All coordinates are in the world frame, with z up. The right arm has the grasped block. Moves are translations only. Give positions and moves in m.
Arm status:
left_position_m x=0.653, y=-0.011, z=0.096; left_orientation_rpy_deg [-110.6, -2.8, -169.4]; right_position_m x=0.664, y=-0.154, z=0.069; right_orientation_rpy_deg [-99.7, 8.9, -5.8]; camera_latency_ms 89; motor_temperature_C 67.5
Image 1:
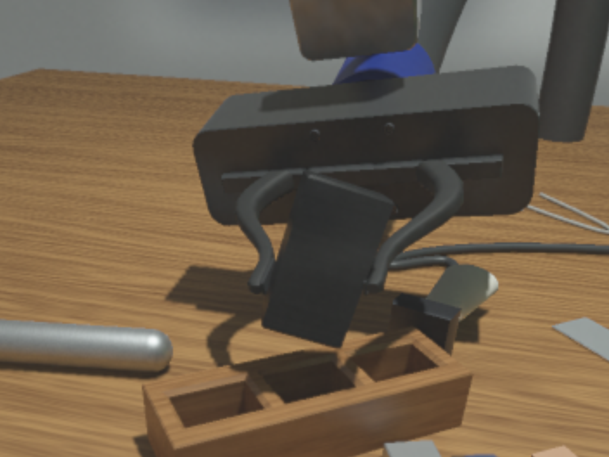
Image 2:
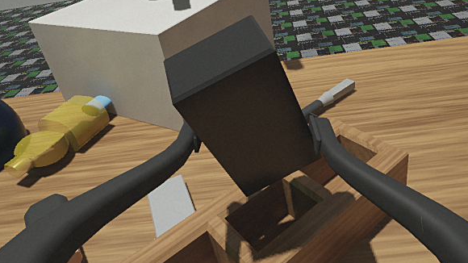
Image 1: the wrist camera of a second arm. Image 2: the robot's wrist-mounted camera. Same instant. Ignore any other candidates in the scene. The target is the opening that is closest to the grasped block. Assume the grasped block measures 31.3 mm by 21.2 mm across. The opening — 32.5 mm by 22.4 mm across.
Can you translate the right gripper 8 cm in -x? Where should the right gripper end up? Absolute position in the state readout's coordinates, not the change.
x=0.584, y=-0.154, z=0.069
